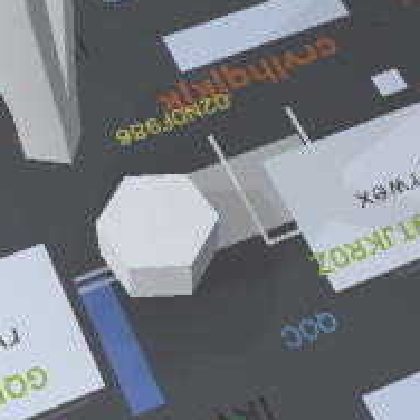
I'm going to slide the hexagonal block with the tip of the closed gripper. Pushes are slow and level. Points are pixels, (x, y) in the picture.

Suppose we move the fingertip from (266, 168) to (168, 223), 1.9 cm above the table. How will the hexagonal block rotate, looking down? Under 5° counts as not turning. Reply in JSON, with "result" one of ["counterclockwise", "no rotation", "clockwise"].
{"result": "no rotation"}
